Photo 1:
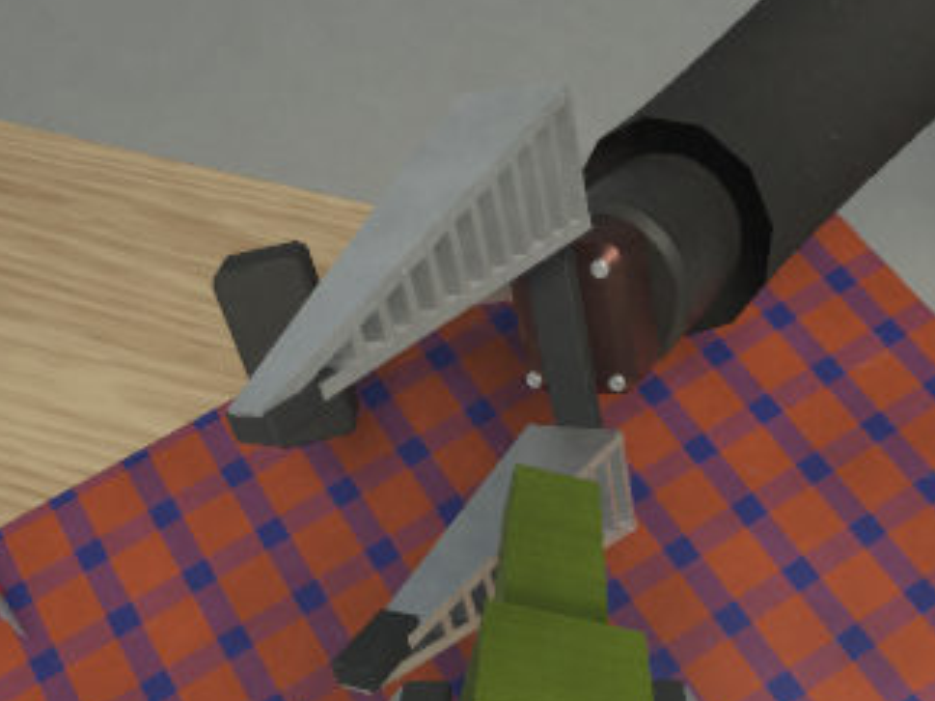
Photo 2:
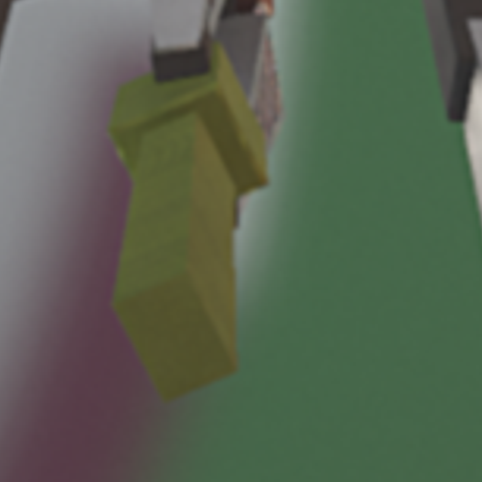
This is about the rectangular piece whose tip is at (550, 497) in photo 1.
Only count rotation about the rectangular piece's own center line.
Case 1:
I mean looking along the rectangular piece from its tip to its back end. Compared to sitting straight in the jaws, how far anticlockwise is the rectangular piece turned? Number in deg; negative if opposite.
15

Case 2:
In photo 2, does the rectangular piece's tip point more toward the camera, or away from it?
Toward

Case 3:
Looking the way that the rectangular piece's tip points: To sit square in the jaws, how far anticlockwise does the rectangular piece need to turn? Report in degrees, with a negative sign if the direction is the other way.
15
